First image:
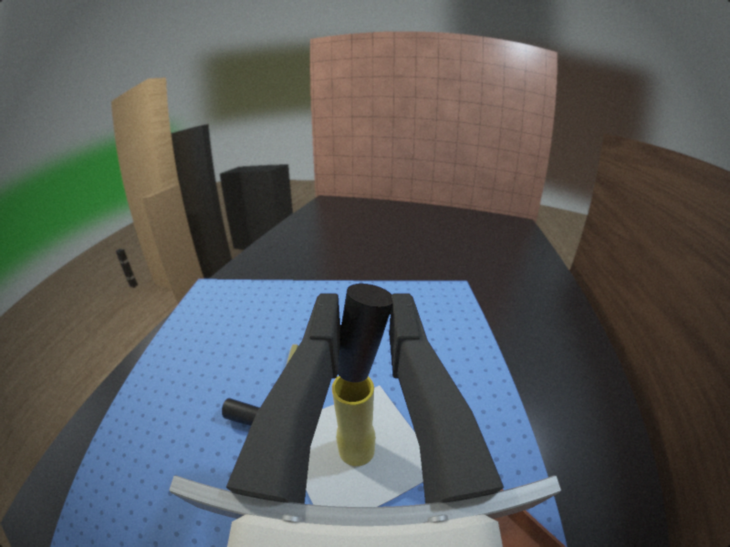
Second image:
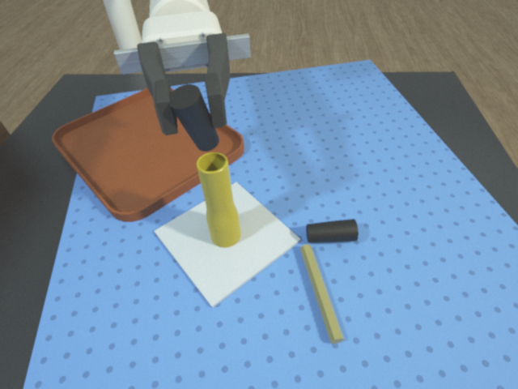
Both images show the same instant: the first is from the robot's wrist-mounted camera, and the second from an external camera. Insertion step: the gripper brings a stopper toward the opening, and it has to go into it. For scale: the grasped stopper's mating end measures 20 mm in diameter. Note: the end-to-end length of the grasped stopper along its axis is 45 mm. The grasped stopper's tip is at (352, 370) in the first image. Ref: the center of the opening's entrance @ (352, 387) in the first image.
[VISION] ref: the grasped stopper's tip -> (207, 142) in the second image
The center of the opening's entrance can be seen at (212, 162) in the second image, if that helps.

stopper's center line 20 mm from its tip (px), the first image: (359, 340)
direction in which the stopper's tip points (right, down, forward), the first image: [-0.20, 0.91, 0.37]
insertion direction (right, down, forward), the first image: [0.00, 0.85, 0.53]
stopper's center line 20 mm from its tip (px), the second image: (198, 123)
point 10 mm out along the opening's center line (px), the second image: (210, 152)
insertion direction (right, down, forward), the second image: [0.04, 0.67, 0.74]
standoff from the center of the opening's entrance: 18 mm
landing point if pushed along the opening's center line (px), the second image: (211, 160)
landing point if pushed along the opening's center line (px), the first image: (353, 390)
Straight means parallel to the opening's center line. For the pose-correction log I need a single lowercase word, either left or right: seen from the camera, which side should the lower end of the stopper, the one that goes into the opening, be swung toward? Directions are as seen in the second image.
left
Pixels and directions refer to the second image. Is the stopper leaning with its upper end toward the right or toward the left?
Its upper end is leaning toward the left.
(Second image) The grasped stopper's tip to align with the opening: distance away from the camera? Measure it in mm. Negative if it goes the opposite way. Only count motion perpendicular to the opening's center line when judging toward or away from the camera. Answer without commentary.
-2
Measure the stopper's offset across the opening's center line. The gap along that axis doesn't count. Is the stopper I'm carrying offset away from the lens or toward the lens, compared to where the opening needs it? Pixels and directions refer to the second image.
It's offset away from the lens.
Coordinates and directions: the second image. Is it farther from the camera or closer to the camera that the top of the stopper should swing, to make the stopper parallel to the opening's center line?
farther
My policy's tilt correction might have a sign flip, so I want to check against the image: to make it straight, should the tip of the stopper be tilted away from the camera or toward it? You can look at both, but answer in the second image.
The tip should be tilted toward the camera.
